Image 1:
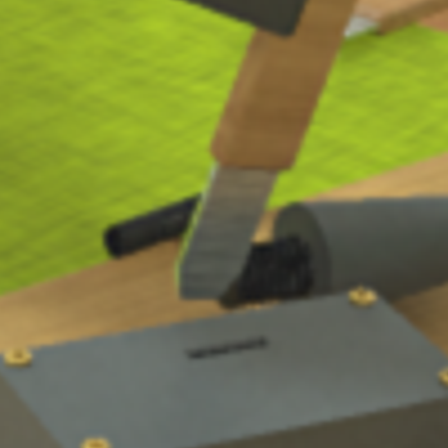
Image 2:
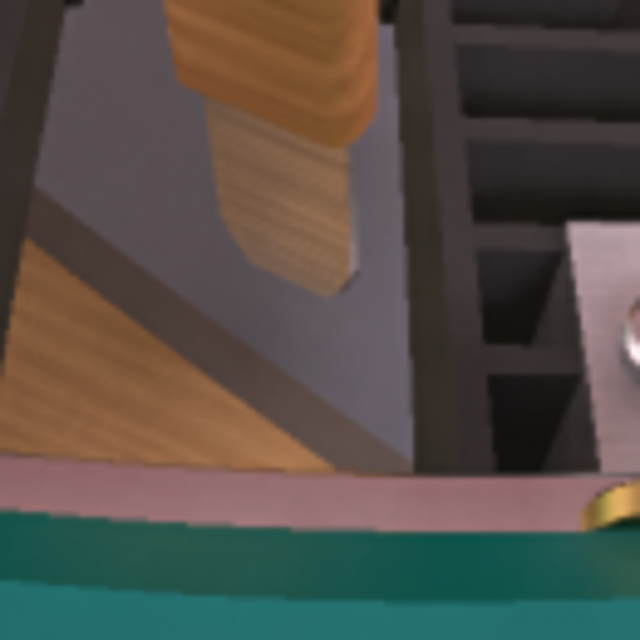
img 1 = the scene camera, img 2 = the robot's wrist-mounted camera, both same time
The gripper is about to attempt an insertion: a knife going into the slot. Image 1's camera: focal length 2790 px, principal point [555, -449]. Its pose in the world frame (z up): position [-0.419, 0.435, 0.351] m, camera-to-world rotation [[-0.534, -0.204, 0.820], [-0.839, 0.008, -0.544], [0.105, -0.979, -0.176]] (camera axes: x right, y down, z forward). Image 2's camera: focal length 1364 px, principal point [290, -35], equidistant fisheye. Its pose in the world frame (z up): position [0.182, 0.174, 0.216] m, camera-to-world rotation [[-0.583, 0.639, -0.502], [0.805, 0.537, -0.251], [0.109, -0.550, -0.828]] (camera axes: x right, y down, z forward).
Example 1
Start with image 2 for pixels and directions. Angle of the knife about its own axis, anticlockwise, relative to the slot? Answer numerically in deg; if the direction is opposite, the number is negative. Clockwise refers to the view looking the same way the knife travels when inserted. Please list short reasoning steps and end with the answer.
Across its tip, its midline runs from [253, 261] to [329, 297]
Matched to the slot, that would run from [255, 258] to [327, 299]
So it's rolled about 5° anticlockwise
Final answer: 5
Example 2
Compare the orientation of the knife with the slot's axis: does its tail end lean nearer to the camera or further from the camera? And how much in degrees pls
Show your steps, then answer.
Tip at [291, 279]
30 mm back along its center line: [277, 126]
If it were straight, that would be at [322, 180]
The difference has a component of 43.1 px further from the camera
At about 8.41 px/mm, that's 43.1 / 8.41 = 5.1 mm
Its tail end leans asin(5.1 / 30) = 10° that way, so its tip points nearer to the camera
Final answer: 10 degrees further
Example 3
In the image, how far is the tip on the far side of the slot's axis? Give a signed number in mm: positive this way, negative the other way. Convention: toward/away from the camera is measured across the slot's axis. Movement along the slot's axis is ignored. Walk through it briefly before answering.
Image 2: tip at [291, 279], slot at [289, 236]
Image 1: tip at [196, 298], slot at [228, 347]
Let g be the gap along the axis, d the offset away from image 2's camera, and s the offset to the right in image 2
s ≈ 1.8 mm
In image 2 it looks -5.1 mm out along the axis: 0.39 g + 0.92 d - 0.01 s = -5.1
In image 1 it looks 10.5 mm out along the axis: 0.89 g - 0.29 d - 0.34 s = 10.5
Solving: g = 9.4 mm, d = -9.5 mm
Final answer: -9.5
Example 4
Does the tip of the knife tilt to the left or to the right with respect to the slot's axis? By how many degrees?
12 degrees right
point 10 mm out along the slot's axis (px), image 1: [231, 307]
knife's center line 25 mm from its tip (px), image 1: [234, 202]
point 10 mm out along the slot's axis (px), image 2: [298, 206]
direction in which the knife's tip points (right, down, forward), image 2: [0.05, 0.72, 0.69]
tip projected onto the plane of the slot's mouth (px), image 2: [283, 303]
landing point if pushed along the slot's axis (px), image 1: [193, 335]
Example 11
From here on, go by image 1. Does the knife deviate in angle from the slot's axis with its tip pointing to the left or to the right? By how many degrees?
15 degrees left
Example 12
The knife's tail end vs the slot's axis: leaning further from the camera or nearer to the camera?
further
